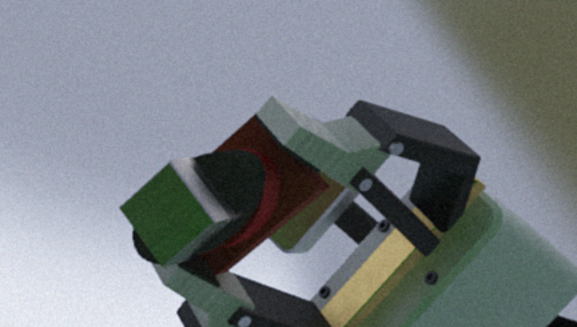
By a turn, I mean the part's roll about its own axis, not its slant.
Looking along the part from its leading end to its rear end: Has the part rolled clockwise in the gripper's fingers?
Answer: yes
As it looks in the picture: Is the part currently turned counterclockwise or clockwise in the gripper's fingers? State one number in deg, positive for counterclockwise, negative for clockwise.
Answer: -10
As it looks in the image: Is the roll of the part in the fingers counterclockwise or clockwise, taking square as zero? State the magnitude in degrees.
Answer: clockwise, 10 degrees
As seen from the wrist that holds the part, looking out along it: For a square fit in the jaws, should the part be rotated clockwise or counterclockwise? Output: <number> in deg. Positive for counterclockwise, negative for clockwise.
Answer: -10
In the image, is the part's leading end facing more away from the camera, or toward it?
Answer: toward
